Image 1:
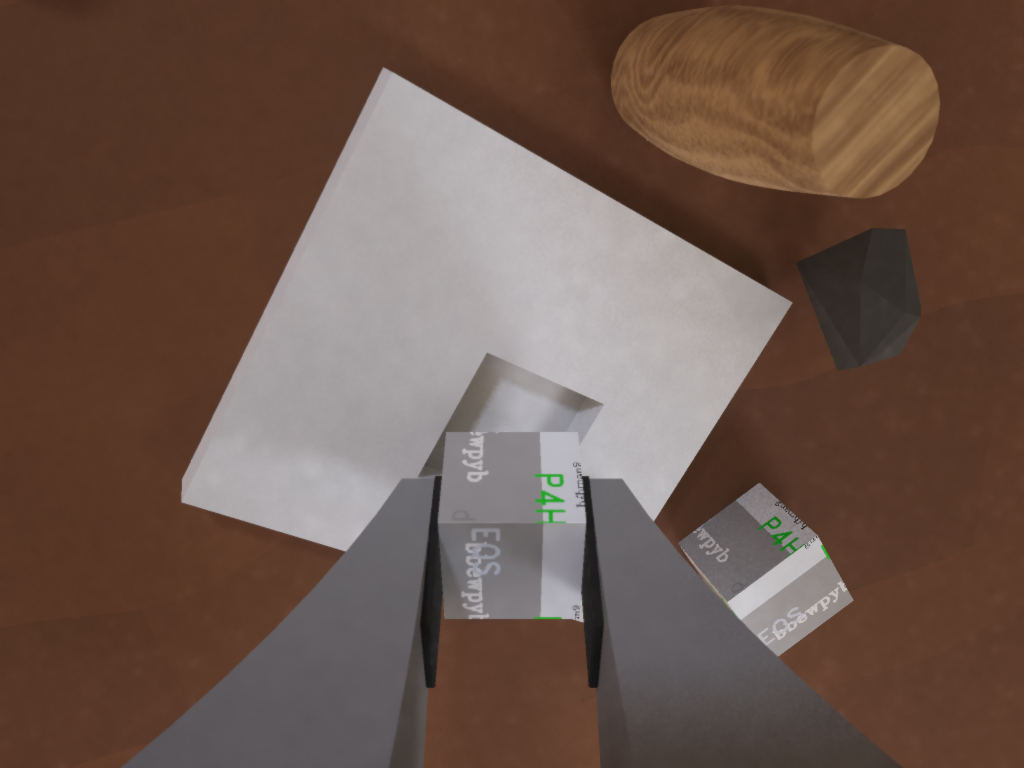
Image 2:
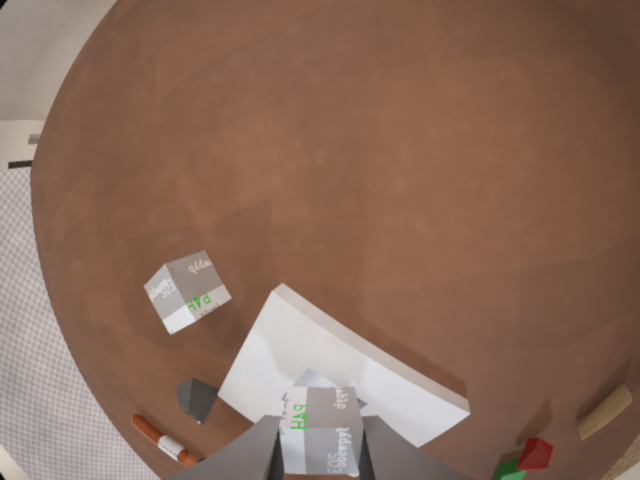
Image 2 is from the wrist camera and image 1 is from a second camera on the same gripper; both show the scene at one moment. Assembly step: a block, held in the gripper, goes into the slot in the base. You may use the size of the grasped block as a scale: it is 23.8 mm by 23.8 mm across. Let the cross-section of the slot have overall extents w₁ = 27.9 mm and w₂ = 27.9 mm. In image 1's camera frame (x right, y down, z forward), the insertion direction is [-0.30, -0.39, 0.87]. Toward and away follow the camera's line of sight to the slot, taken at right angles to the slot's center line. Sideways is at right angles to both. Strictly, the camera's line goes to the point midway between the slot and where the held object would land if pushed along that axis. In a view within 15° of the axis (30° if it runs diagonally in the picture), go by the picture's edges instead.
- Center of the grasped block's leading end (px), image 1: (511, 480)
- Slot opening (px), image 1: (512, 440)
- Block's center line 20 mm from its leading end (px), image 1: (511, 560)
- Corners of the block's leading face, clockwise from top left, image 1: (446, 431), (577, 431), (572, 525), (451, 525)
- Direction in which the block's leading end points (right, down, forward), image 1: [0.00, -0.60, 0.80]
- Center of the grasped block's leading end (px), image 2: (321, 411)
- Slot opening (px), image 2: (321, 402)
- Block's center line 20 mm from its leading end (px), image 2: (321, 447)
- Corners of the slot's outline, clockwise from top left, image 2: (308, 367), (368, 403), (331, 430), (280, 398)
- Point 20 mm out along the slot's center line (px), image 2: (304, 438)
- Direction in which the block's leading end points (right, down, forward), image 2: [-0.01, 0.01, 1.00]
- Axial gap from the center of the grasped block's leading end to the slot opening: 8.0 mm
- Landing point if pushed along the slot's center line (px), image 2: (327, 397)
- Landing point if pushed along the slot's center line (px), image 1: (499, 460)
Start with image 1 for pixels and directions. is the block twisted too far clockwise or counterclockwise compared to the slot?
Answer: counterclockwise
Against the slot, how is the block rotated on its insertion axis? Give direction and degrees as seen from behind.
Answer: Anticlockwise 32.3°
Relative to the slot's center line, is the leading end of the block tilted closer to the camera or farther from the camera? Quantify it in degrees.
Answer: Closer, 2.8°
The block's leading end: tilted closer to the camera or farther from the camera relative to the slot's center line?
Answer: Closer
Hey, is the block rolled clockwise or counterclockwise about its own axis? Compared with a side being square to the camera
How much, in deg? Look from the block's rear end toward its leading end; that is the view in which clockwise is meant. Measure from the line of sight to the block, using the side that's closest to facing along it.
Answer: 0.0°
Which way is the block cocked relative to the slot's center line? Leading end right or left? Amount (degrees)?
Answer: Right, 21.0°
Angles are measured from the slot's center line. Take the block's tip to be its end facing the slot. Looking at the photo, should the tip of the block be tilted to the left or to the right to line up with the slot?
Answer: To the left.
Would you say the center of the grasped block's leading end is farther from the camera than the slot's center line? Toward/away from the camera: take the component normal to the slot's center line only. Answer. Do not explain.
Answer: Yes
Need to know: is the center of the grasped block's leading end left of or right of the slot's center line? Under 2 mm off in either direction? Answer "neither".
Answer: Left
